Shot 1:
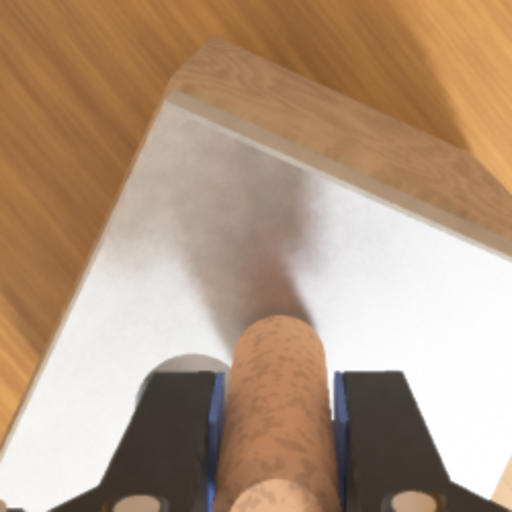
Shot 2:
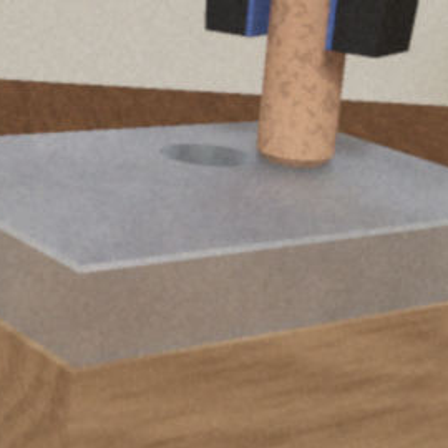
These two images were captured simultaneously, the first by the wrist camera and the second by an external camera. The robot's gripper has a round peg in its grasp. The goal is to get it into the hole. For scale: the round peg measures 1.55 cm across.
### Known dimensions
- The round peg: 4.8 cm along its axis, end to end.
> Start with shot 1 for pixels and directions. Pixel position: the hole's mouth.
(192, 409)
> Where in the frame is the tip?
(279, 356)
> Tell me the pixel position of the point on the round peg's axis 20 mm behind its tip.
(278, 413)
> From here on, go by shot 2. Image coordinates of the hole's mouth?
(208, 155)
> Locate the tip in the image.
(293, 160)
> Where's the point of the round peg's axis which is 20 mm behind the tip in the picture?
(305, 58)
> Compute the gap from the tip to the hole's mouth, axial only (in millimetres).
0
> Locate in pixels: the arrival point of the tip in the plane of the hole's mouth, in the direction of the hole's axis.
(293, 161)
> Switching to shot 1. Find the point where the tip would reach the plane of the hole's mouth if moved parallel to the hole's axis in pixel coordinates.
(279, 355)
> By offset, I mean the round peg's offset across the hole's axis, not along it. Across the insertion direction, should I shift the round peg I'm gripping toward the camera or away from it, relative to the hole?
I should shift it away from the camera.
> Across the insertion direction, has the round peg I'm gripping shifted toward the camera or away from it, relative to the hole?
It has shifted toward the camera.
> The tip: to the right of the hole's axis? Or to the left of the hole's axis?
right
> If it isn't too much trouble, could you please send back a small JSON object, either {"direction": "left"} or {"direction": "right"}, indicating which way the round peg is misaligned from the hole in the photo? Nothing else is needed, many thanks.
{"direction": "right"}
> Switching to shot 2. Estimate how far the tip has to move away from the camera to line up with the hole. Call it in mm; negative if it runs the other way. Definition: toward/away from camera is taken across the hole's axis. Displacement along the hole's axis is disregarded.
-2
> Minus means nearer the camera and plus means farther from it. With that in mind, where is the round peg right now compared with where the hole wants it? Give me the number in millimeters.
+2 mm
